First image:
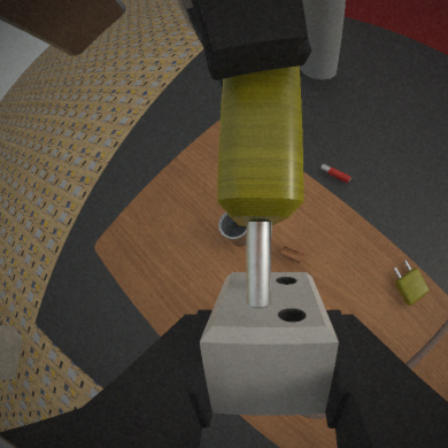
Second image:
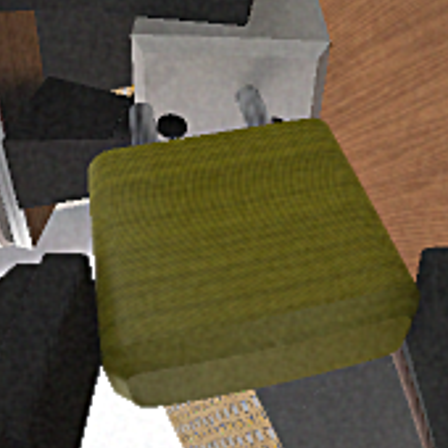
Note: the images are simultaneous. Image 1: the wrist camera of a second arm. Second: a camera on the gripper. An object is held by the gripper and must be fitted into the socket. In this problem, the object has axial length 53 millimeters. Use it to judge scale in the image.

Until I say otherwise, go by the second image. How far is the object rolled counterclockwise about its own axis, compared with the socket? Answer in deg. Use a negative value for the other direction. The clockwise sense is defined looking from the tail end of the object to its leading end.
4
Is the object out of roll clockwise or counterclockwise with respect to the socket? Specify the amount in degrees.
counterclockwise, 4 degrees
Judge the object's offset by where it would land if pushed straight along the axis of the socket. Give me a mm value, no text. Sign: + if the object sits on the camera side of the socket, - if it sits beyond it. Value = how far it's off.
7.2
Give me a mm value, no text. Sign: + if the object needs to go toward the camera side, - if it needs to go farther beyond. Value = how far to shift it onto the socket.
-7.2
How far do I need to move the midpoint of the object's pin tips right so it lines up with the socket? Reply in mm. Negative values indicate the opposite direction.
5.5
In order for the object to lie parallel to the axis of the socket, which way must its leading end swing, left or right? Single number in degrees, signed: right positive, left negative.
13
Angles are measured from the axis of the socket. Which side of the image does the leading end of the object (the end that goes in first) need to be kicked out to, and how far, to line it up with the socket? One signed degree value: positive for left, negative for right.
-13°
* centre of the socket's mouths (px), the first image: (288, 295)
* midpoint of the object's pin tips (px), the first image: (257, 294)
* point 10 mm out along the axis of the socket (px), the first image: (290, 255)
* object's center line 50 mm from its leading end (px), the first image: (259, 82)
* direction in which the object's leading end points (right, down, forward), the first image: [-0.01, 1.00, 0.06]
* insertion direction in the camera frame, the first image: [0.01, 0.96, 0.28]
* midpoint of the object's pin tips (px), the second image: (194, 102)
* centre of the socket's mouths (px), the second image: (222, 128)
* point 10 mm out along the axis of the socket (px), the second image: (221, 162)
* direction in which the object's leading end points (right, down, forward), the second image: [-0.22, -0.60, 0.77]
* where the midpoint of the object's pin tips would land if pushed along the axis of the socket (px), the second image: (194, 94)
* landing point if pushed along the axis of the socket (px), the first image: (257, 305)
